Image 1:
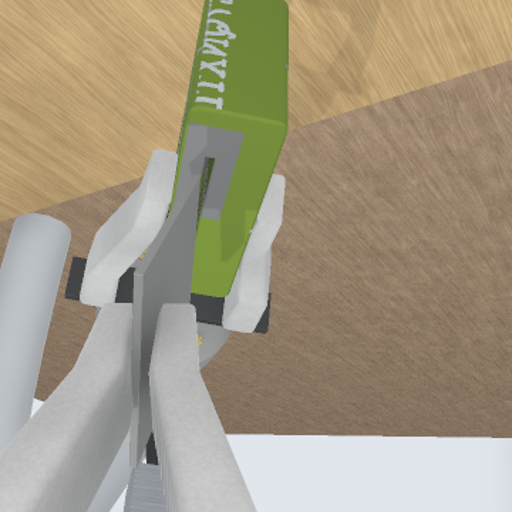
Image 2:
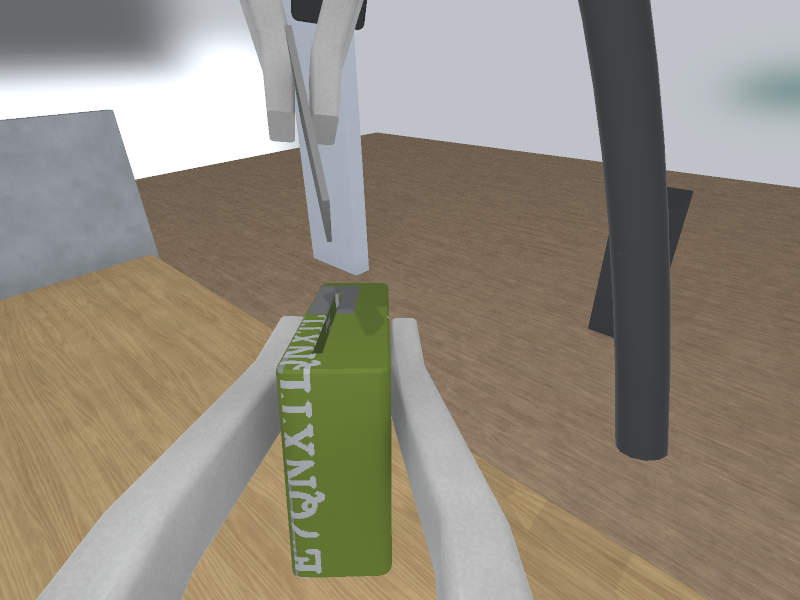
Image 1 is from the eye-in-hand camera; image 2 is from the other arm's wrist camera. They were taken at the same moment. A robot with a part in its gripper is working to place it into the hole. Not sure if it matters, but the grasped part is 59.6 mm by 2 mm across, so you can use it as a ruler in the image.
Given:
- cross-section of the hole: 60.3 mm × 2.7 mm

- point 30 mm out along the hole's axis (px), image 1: (185, 296)
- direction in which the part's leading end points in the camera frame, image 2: [0.22, 0.98, -0.03]
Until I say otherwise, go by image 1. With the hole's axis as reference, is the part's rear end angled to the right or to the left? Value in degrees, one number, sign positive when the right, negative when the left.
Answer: -10
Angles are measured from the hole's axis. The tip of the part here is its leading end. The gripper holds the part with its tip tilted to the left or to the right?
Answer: The tip is tilted to the right.
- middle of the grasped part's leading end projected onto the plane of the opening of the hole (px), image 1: (198, 196)
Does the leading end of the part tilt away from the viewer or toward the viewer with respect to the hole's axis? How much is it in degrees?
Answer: away, 19°
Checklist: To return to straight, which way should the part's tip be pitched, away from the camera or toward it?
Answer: The tip should be pitched 19° toward the camera.
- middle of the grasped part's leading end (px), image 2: (328, 225)
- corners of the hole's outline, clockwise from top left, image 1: (206, 157), (214, 159), (185, 276), (178, 274)
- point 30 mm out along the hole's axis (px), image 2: (325, 226)
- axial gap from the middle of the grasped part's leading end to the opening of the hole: 29 mm
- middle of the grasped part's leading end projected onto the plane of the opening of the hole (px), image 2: (331, 305)
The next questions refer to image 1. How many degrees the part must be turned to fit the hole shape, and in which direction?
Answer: 8° clockwise
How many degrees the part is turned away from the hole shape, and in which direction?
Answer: 8° counterclockwise
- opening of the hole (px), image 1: (194, 223)
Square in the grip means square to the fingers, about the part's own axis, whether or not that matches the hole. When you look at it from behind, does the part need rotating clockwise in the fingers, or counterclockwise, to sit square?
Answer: counterclockwise
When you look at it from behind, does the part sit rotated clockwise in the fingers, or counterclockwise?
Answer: clockwise
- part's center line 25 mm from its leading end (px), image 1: (166, 317)
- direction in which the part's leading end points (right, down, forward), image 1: [0.21, -0.54, 0.82]
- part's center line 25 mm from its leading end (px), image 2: (312, 154)
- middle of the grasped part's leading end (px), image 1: (189, 267)
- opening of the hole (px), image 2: (329, 317)
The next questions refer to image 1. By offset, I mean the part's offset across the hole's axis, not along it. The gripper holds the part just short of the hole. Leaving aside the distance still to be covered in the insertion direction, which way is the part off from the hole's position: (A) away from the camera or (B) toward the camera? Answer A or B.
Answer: B
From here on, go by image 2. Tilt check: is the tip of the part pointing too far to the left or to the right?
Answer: right
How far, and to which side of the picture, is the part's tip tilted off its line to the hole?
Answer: 10° to the right
